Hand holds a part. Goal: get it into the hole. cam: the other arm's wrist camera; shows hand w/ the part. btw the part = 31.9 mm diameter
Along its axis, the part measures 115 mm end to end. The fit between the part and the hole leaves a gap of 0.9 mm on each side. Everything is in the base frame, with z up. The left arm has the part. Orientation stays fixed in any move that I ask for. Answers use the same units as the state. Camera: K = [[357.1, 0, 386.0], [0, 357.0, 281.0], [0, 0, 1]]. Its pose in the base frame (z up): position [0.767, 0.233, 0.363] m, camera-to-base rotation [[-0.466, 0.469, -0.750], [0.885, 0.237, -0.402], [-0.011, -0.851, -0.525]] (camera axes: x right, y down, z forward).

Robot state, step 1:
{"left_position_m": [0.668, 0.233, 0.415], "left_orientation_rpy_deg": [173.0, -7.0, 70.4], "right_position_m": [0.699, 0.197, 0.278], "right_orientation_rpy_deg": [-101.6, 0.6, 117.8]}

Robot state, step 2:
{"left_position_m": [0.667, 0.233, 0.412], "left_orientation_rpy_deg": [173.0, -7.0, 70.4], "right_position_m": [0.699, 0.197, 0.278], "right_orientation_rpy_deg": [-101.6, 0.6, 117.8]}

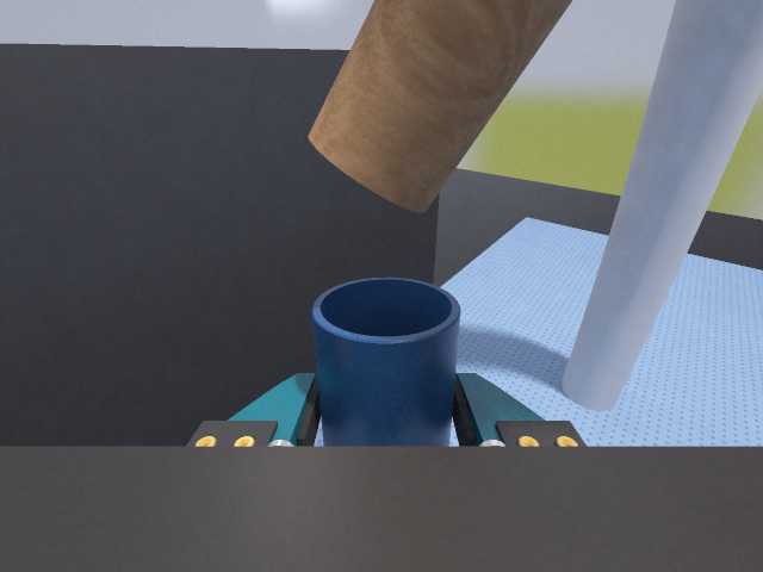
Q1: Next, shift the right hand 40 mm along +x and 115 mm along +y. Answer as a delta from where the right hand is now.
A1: [0.040, 0.115, 0.000]
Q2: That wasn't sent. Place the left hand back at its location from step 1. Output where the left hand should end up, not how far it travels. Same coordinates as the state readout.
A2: [0.668, 0.233, 0.415]
